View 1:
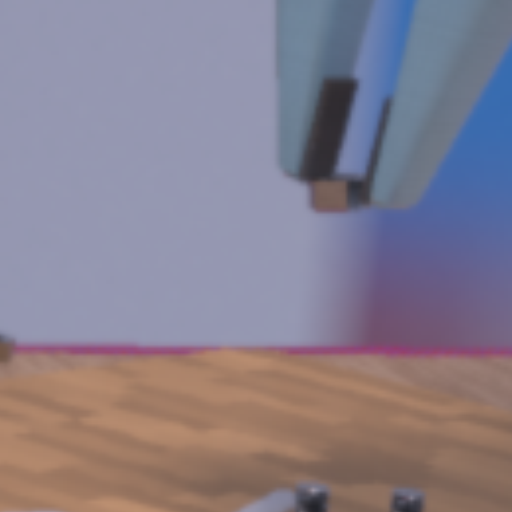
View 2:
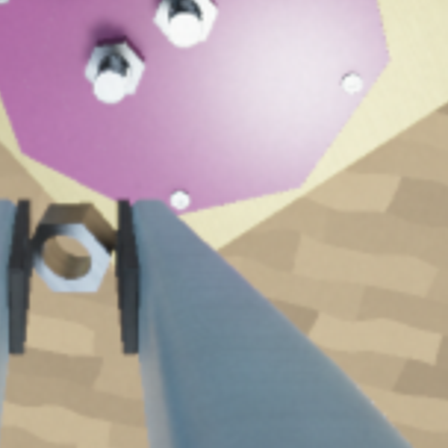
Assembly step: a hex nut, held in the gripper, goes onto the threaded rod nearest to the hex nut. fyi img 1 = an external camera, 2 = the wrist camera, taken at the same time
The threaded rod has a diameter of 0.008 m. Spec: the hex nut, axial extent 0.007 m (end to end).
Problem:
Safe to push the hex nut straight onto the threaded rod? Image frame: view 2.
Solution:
Not yet. Swing the hex nut's rear end 8° to the right and 6° nearer to the camera, pivoting on its leading end. Shift the hex nut 1.5 mm to the left and 2.6 mm nearer to the camera. Then guide it straight on.
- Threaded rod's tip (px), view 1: [313, 486]
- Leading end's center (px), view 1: [341, 208]
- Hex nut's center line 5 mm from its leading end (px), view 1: [339, 185]
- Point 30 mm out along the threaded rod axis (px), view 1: [327, 356]
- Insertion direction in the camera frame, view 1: [-0.09, 0.98, 0.20]
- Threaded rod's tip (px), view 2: [109, 87]
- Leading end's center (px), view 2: [78, 235]
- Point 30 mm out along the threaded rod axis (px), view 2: [95, 138]
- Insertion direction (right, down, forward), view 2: [0.13, -0.37, 0.92]
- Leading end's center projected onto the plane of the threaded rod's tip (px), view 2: [113, 99]
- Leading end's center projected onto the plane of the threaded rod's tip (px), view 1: [310, 489]
